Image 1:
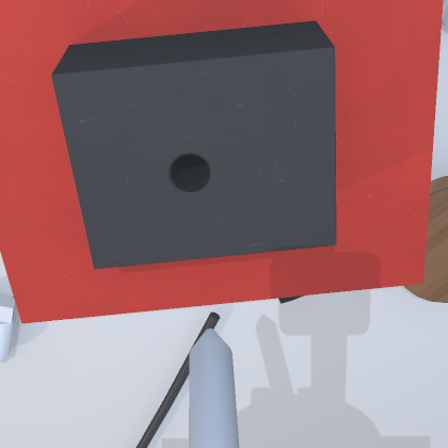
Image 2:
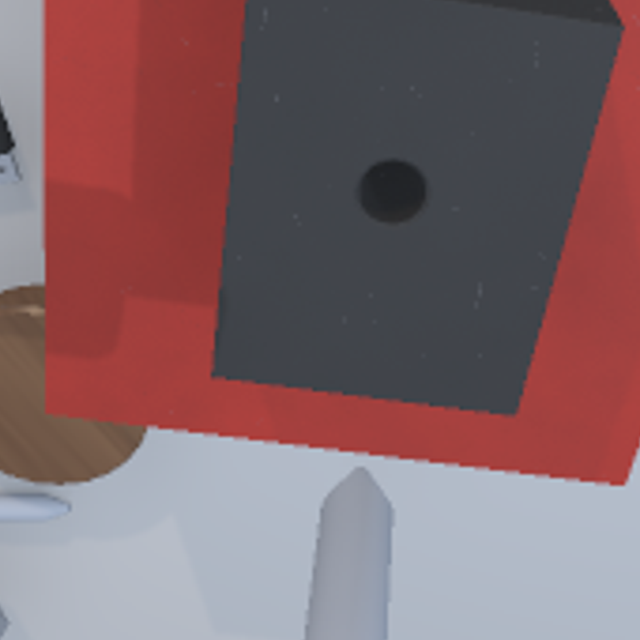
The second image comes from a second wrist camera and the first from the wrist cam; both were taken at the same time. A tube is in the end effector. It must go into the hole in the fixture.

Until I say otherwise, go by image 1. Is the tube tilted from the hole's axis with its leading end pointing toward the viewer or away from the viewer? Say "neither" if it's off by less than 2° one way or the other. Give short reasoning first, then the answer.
If it were straight, the tube would be seen about 34° from end-on
It's seen about 37° from end-on
Its back end leans 37 - 34 = 3° away from the viewer, so its leading end points toward the viewer
Final answer: Toward

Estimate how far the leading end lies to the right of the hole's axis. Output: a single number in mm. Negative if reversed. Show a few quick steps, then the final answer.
Leading end at (210, 332), hole at (190, 174)
Gap along the axis ≈ 86.3 mm
Pushed straight in, it lands at (203, 187)
Its miss has a component of 13.2 px to the right
Scale that way ≈ 2.99 px/mm
Offset = 13.2 / 2.99 = 4.4 mm
Final answer: 4.4
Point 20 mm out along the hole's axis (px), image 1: (190, 199)
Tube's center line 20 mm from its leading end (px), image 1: (212, 389)
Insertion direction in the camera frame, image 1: [-0.06, -0.55, 0.84]
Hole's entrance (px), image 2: (392, 194)
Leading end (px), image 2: (360, 473)
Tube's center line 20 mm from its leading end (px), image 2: (352, 567)
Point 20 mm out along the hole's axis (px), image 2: (394, 240)
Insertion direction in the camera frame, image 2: [0.01, -0.59, 0.81]
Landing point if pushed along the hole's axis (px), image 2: (363, 209)

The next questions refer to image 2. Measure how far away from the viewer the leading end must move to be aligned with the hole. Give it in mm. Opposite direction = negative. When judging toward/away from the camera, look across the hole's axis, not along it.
-3.0
